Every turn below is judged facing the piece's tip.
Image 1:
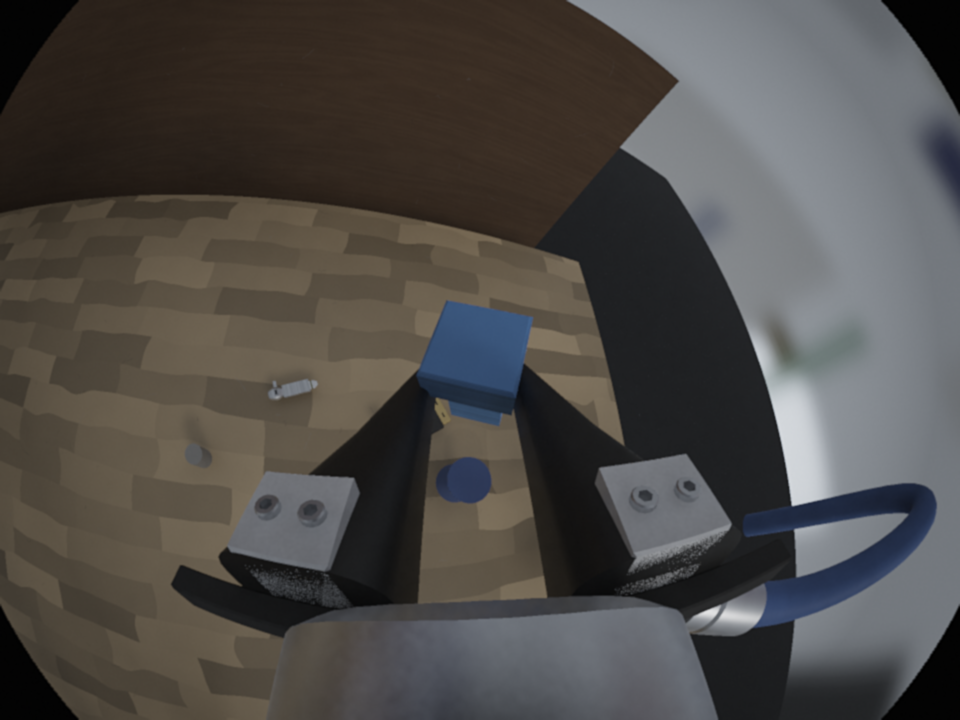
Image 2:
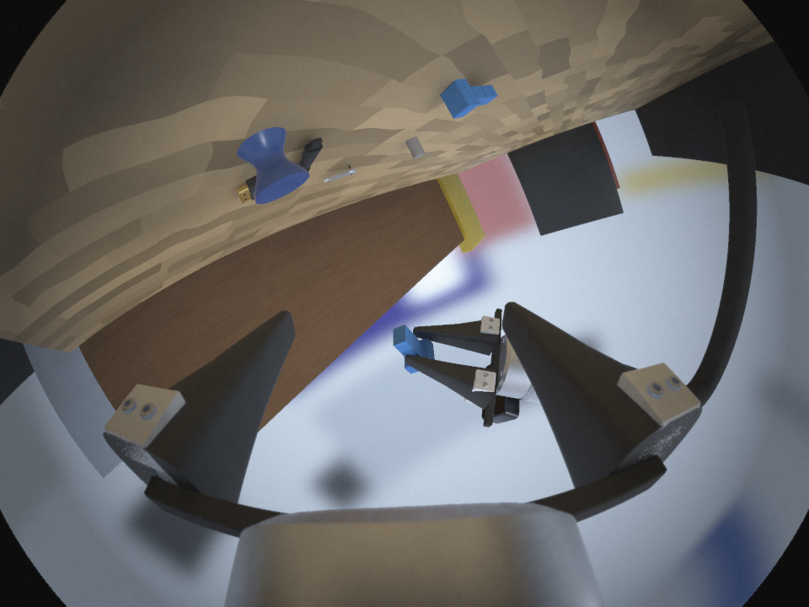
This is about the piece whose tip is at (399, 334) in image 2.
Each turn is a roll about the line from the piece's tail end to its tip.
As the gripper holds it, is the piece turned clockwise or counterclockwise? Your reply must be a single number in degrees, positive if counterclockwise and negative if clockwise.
17

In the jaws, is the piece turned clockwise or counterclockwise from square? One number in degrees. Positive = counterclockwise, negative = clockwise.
17
